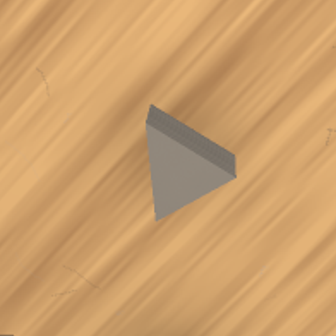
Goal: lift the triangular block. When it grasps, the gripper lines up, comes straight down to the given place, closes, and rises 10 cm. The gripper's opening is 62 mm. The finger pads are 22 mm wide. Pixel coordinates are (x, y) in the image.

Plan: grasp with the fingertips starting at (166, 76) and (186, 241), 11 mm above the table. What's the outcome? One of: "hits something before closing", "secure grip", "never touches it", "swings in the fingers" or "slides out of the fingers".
secure grip
